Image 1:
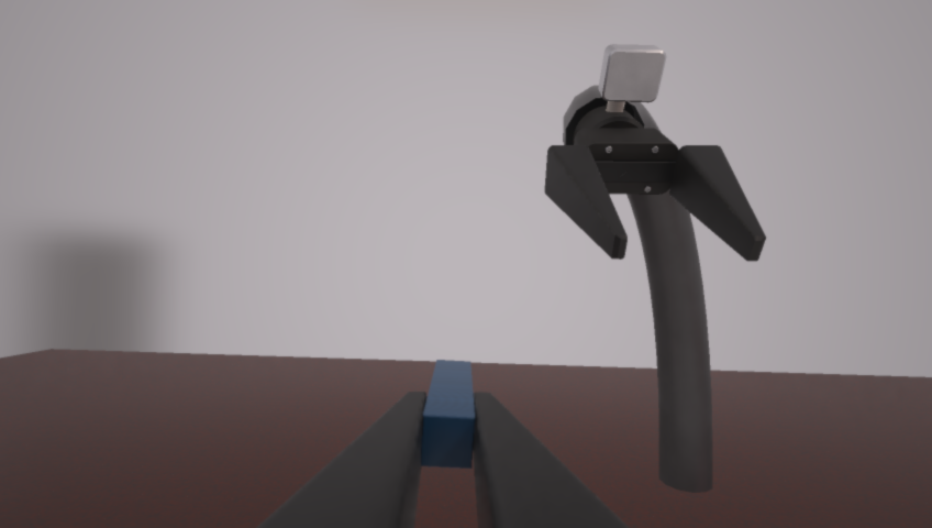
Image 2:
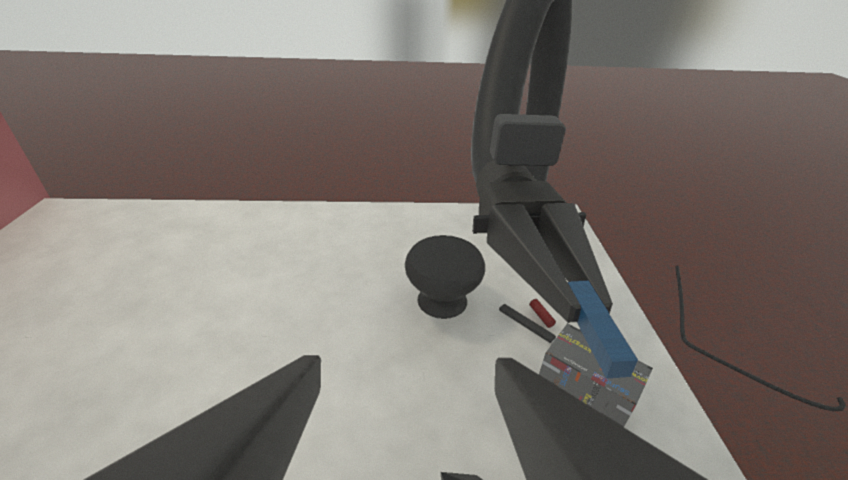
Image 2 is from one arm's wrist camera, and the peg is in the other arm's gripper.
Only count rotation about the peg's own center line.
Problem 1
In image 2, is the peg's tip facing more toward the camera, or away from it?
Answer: toward
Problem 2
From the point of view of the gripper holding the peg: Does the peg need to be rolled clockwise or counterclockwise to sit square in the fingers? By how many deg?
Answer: 2.0° counterclockwise
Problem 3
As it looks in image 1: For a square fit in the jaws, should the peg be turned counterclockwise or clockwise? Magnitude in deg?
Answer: 2.0° counterclockwise
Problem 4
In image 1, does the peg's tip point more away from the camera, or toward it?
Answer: away
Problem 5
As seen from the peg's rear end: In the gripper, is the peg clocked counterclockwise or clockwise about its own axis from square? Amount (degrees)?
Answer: 2.0° clockwise
